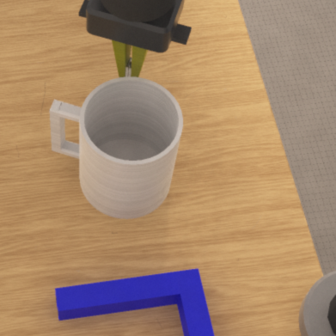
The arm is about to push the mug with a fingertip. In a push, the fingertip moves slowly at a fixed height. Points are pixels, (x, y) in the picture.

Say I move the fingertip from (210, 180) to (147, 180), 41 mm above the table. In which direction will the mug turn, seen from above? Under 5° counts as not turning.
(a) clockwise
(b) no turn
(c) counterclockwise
a
